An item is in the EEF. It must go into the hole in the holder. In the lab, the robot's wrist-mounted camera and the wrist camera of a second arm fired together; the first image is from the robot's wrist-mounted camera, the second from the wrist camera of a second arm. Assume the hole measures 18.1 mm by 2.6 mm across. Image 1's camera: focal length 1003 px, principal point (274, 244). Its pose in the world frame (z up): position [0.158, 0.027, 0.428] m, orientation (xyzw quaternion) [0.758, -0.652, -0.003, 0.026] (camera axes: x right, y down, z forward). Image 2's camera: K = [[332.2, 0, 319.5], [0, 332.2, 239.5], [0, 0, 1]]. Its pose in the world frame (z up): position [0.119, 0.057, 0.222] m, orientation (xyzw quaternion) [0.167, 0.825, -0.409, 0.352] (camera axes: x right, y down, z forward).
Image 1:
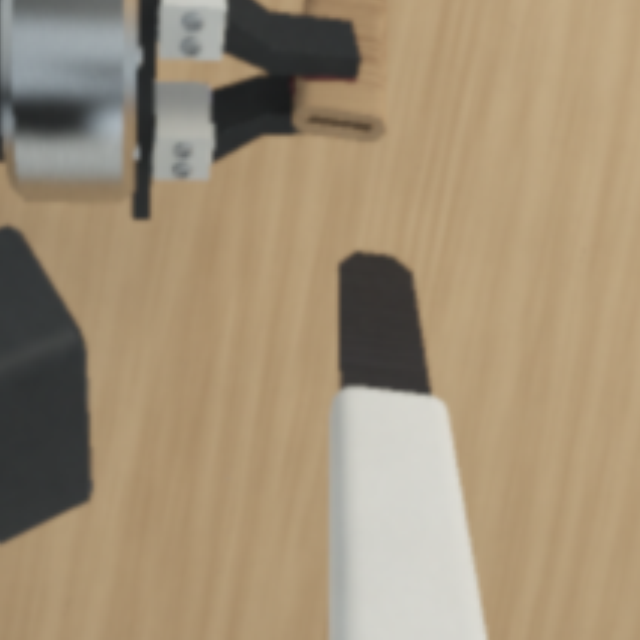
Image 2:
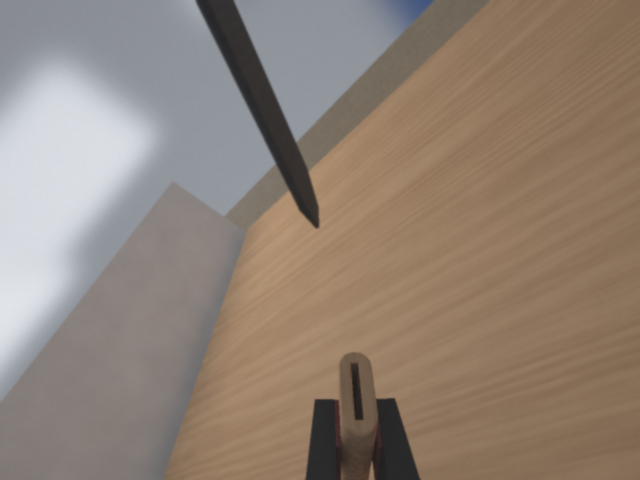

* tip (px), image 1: (373, 254)
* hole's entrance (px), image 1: (339, 124)
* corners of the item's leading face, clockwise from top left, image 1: (355, 250), (392, 255), (391, 258), (355, 253)
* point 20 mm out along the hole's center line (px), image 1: (336, 172)
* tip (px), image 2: (317, 217)
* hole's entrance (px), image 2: (356, 389)
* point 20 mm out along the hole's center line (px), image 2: (359, 350)
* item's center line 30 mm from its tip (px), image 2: (255, 82)
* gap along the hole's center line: 58 mm
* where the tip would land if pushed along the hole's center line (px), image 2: (323, 365)
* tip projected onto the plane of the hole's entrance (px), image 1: (374, 100)

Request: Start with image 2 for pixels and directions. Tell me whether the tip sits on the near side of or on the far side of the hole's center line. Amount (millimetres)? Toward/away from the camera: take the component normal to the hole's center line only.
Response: far side, 8 mm

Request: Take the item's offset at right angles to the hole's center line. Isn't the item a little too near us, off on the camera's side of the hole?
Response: No

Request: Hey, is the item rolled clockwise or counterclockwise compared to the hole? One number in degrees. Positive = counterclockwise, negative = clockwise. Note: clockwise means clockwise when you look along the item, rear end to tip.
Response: 1

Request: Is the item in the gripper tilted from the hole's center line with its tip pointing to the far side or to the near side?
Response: far side

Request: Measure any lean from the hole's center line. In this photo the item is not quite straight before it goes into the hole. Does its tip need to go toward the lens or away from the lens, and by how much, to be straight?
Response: Toward the lens, 2°

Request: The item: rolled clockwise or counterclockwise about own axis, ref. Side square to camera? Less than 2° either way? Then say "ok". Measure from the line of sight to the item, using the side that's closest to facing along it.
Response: clockwise

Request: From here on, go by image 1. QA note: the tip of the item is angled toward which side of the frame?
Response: Left

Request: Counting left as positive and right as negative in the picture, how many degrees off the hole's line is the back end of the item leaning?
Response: -2°

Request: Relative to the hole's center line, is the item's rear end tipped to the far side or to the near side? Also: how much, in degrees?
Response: near side, 19°
